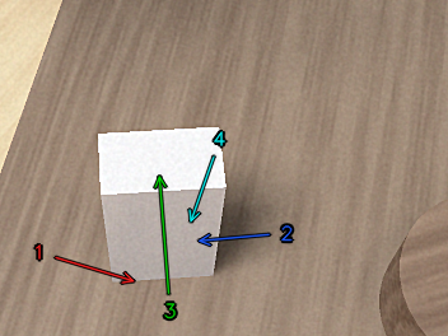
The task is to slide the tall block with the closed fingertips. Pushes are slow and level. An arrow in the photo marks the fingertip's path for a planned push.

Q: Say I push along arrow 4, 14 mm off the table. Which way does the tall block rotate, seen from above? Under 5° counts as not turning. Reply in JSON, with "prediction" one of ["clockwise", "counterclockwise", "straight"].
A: {"prediction": "clockwise"}
